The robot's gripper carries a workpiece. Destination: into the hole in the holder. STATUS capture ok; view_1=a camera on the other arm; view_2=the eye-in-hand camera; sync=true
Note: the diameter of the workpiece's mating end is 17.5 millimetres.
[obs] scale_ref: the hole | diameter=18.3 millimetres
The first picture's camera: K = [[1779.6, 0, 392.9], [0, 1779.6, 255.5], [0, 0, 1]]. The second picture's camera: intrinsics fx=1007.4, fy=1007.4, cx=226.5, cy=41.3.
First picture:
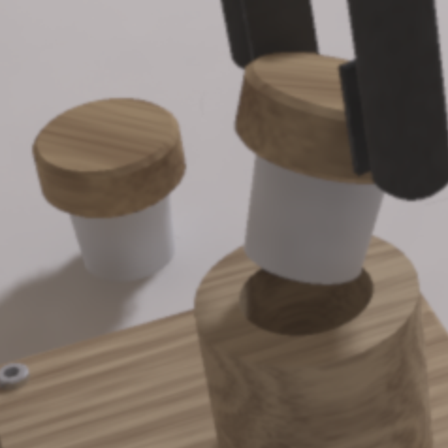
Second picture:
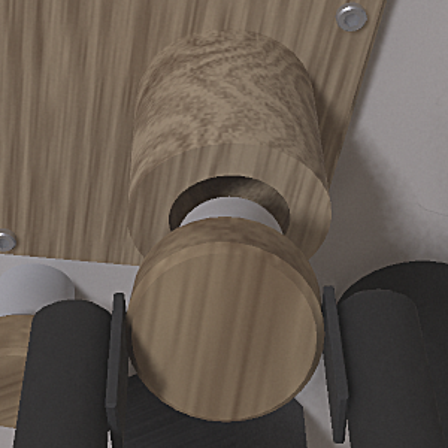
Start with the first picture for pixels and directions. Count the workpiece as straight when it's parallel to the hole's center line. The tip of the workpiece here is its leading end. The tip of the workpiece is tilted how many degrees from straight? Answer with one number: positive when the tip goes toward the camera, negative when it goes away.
+12°

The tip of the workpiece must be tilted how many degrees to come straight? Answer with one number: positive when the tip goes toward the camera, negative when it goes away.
-12°

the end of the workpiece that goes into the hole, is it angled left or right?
left
